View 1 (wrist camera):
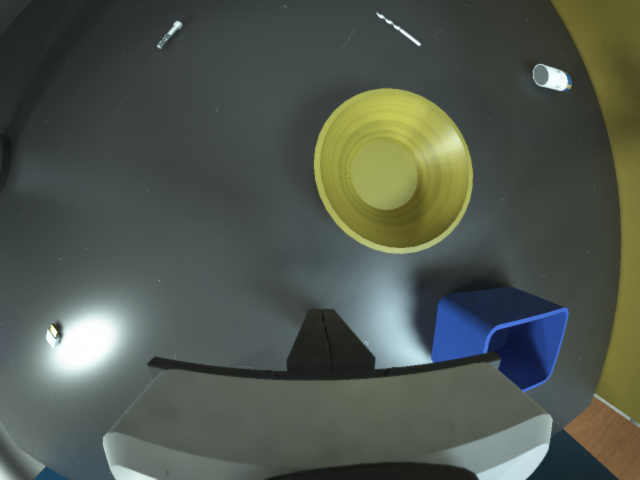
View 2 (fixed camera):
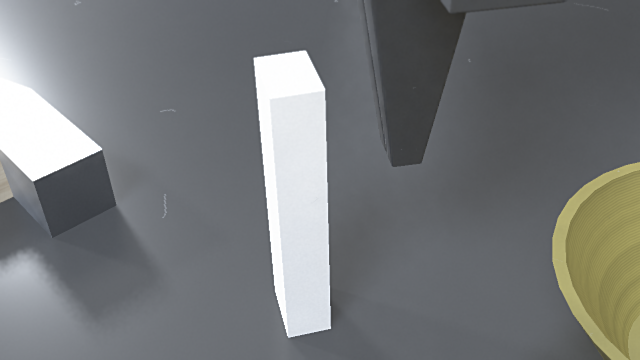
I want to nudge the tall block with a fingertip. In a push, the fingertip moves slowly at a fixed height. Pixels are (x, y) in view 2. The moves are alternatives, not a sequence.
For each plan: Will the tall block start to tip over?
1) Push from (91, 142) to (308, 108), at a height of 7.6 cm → Yes
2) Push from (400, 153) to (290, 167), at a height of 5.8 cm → Yes
